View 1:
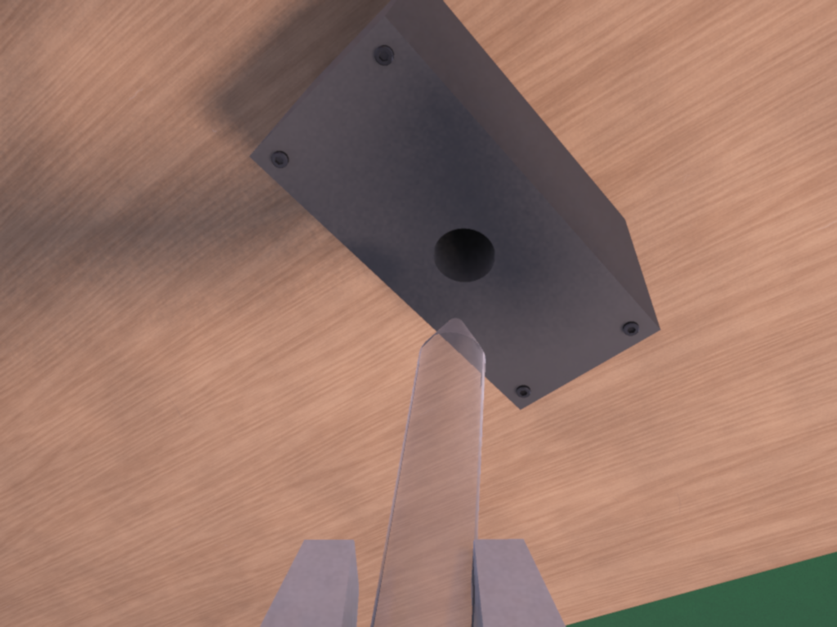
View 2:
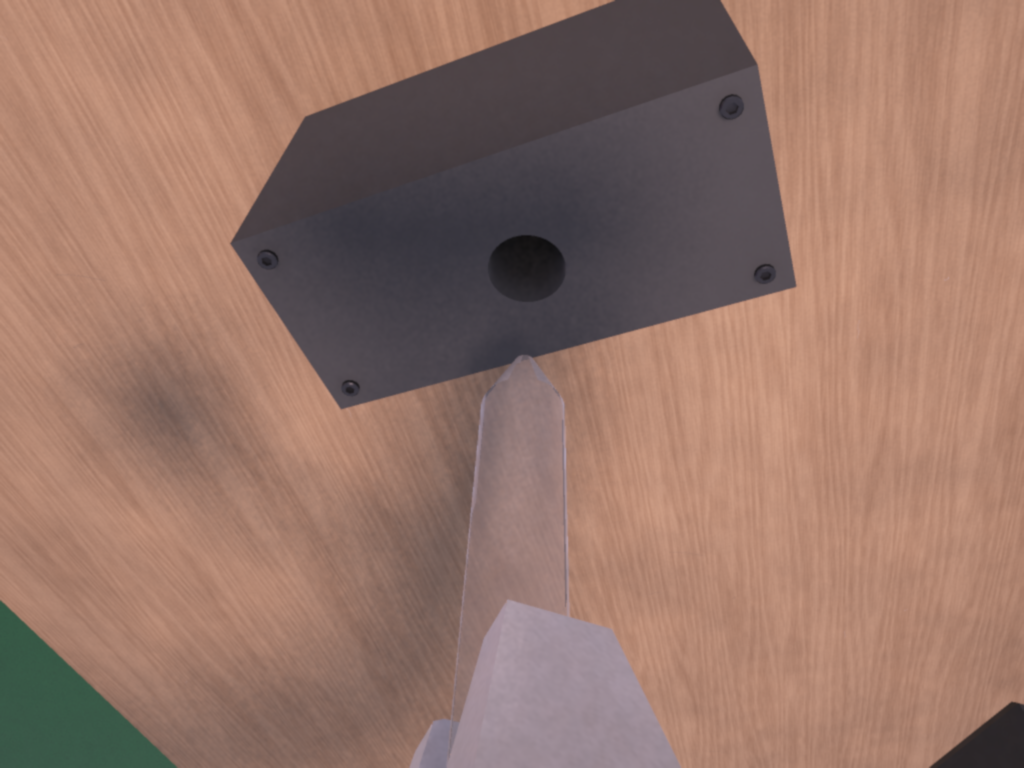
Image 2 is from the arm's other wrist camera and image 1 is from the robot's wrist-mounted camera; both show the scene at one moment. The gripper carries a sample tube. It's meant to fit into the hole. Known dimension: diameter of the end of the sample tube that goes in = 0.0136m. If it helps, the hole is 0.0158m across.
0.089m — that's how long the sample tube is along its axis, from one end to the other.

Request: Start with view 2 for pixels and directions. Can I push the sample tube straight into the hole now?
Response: Yes. It's lined up and straight, so guide it straight in.
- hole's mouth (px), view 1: x=464, y=255
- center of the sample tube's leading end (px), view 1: x=455, y=324
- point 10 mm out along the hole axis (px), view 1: x=462, y=276
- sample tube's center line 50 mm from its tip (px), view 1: x=435, y=509
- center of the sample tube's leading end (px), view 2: x=524, y=362
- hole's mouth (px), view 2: x=526, y=269
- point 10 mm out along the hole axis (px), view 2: x=525, y=297
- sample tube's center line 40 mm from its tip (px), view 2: x=517, y=546
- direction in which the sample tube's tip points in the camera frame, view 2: [0.03, -0.64, 0.77]
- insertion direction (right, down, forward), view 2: [0.03, -0.64, 0.77]
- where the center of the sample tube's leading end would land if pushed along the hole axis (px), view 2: x=527, y=271
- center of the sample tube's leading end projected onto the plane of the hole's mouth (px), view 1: x=463, y=257
